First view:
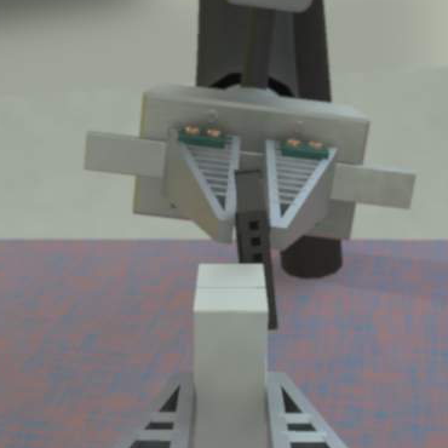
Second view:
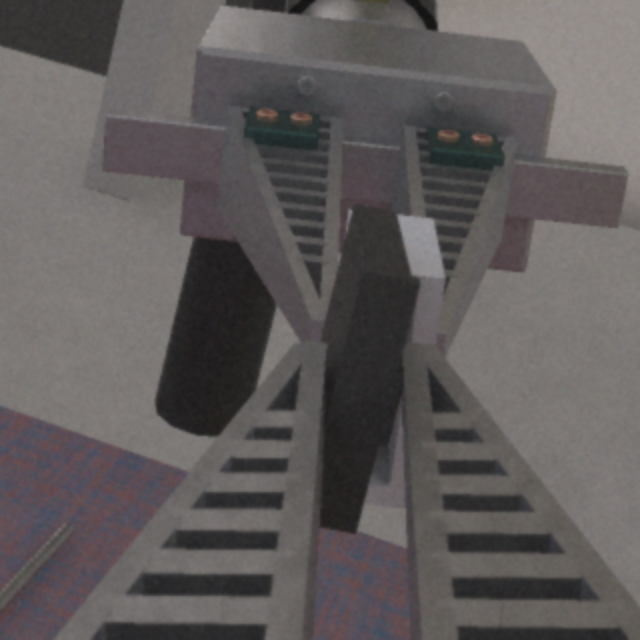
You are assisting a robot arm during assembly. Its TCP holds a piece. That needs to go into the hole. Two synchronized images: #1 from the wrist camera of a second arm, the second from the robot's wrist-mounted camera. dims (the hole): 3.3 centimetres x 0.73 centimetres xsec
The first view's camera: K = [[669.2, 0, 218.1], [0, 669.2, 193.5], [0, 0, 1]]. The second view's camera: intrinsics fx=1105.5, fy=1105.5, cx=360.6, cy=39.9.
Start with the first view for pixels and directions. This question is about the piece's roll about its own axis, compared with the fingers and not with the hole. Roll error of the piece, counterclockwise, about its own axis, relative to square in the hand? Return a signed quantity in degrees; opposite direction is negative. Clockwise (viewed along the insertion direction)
-13
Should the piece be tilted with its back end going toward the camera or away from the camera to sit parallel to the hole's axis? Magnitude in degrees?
away, 4°
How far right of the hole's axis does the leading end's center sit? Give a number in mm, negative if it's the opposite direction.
+7.5
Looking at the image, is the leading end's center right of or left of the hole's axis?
right
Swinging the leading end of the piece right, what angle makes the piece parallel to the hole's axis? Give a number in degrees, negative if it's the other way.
-1
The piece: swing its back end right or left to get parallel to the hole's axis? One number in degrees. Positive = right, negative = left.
+1
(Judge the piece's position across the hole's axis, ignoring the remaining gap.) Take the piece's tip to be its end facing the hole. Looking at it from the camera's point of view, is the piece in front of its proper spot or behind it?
front
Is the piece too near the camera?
Yes
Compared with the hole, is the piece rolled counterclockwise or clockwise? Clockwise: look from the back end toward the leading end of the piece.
clockwise
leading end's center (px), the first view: (259, 273)
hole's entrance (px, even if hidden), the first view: (230, 342)
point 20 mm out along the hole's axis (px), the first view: (230, 305)
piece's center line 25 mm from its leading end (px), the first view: (253, 231)
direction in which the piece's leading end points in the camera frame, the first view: [0.00, 0.35, -0.94]
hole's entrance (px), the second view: (380, 392)
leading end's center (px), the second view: (350, 309)
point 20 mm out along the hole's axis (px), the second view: (385, 469)
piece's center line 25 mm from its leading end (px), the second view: (358, 389)
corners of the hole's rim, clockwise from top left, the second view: (370, 293), (417, 298), (390, 486), (344, 482)
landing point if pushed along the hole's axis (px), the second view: (350, 294)
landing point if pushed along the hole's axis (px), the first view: (259, 281)
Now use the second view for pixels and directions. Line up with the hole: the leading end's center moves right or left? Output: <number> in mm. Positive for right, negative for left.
+4.1
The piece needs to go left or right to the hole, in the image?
Right
